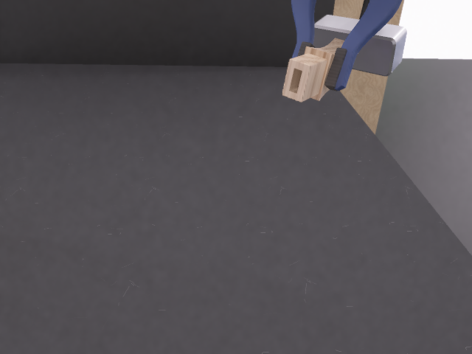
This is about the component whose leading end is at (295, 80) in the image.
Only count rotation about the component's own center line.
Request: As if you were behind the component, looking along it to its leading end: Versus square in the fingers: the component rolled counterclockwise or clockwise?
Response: Counterclockwise
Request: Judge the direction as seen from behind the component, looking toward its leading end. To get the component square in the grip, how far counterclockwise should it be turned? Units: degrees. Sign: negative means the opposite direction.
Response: -6
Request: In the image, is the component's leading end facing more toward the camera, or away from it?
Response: Toward
